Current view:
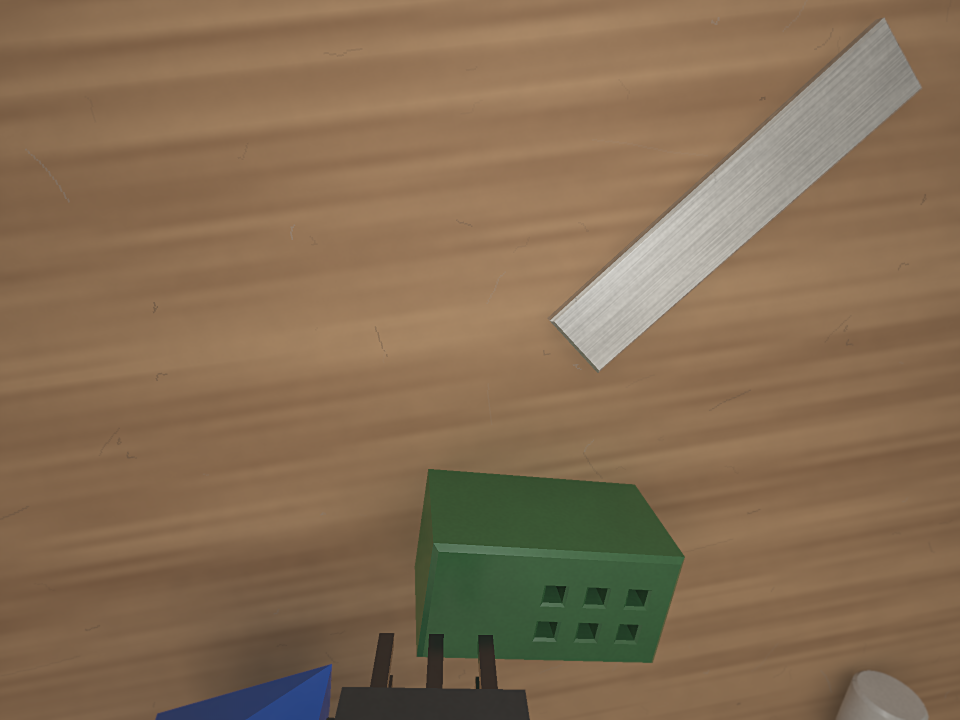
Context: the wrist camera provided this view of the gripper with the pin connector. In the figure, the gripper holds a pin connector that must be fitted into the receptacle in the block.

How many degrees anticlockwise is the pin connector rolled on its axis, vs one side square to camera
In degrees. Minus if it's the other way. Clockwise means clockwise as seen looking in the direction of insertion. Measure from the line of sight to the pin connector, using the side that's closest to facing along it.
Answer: -0.4
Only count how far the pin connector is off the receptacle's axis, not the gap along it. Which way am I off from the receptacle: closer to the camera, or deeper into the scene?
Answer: Closer to the camera.
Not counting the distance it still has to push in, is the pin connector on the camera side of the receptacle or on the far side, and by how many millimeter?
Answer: On the camera side, 8.0 mm.
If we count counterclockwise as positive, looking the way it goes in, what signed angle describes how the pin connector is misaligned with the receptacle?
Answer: 4.8°
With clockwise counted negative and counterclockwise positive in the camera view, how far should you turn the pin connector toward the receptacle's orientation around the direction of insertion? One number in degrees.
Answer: -4.8°
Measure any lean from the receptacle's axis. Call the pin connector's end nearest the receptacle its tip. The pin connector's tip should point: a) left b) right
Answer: a
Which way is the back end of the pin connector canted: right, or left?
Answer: It's canted left.
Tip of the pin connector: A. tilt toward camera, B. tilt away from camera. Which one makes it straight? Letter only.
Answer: A
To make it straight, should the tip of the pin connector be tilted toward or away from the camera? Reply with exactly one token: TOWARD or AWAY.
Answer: TOWARD
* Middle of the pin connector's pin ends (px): (435, 661)
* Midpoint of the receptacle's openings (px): (592, 615)
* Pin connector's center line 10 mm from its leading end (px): (433, 710)
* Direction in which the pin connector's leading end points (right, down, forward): [-0.04, -0.24, 0.97]
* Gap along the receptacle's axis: 9.2 mm
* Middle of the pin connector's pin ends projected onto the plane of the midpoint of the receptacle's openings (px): (432, 620)
